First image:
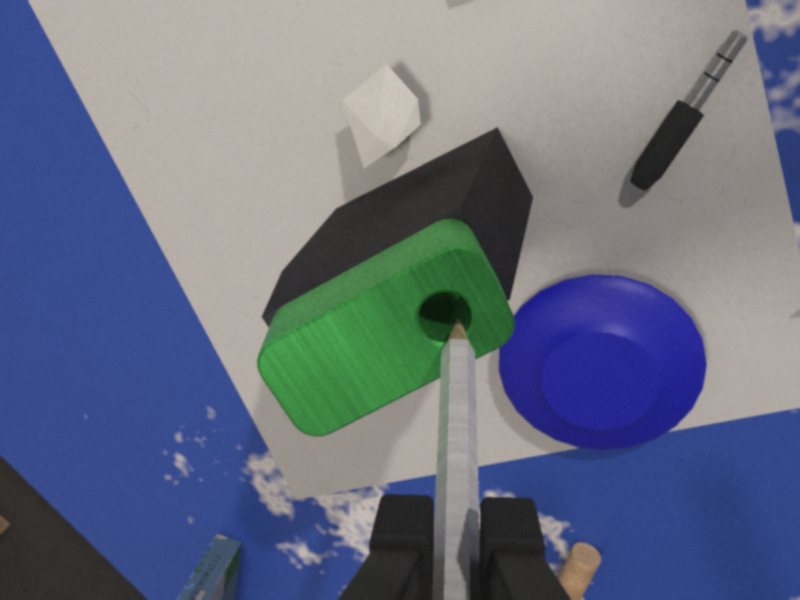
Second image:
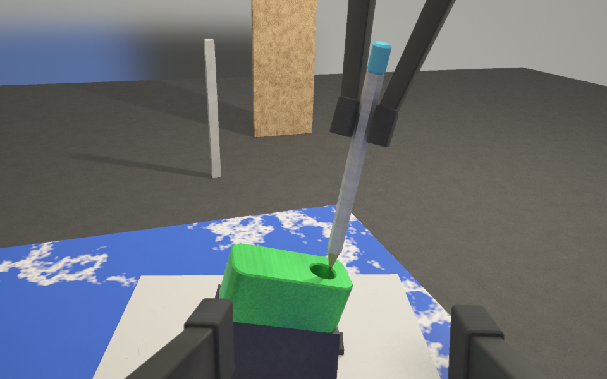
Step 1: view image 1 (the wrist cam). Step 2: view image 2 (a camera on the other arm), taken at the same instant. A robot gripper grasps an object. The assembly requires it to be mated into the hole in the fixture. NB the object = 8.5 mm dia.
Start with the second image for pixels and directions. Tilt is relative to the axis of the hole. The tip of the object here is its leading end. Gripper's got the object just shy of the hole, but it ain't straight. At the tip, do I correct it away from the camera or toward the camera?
Toward
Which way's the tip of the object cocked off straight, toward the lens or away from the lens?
Away
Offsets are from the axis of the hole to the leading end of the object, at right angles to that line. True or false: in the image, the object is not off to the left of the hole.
True
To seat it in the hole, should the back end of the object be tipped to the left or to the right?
right
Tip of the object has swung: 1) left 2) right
2
